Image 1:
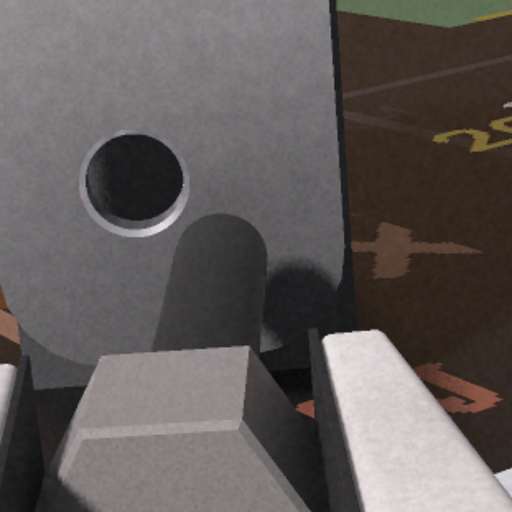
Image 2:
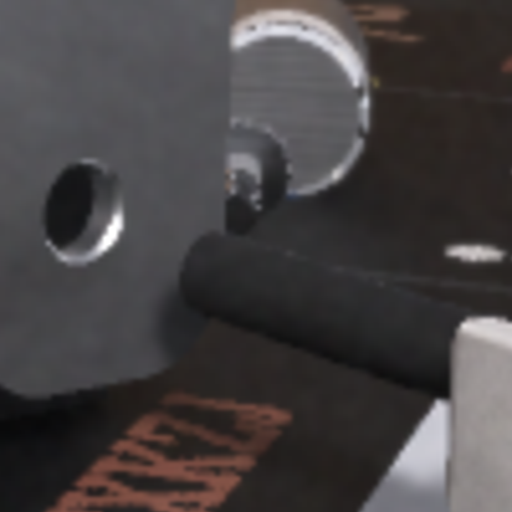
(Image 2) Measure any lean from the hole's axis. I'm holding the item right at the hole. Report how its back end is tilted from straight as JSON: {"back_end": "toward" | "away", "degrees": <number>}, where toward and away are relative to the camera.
{"back_end": "toward", "degrees": 2}
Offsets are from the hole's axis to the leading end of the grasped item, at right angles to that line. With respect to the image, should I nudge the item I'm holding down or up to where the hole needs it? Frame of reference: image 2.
up
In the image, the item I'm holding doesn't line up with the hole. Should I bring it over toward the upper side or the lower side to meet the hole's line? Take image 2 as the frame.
upper
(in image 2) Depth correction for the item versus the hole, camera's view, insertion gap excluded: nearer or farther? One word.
nearer
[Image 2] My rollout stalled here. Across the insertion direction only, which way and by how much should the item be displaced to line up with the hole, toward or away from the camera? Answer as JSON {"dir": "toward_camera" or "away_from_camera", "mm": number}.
{"dir": "toward_camera", "mm": 9.5}
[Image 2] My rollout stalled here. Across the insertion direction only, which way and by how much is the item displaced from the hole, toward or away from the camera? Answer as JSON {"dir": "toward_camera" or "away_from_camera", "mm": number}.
{"dir": "away_from_camera", "mm": 9.5}
